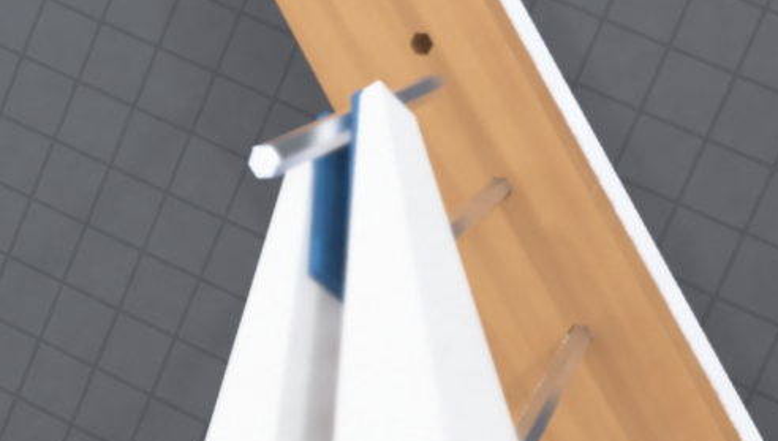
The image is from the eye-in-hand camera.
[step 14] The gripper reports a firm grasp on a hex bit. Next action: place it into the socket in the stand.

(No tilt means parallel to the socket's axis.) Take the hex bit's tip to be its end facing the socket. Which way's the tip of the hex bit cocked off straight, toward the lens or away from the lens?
Toward
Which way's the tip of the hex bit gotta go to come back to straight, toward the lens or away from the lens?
Away
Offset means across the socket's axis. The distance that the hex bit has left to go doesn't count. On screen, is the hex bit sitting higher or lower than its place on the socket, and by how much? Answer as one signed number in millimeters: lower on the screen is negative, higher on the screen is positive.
-5.6 mm
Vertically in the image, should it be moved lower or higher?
Higher
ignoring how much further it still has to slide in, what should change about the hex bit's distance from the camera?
make it farther
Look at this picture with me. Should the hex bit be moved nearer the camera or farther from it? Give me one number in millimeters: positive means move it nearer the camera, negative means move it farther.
-4.2 mm
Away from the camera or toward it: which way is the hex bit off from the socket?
toward
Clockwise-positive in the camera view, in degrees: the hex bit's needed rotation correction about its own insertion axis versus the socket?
7°
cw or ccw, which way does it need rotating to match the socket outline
cw
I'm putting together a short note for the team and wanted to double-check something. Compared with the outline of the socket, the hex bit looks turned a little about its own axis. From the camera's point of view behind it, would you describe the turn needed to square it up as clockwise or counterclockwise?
Clockwise
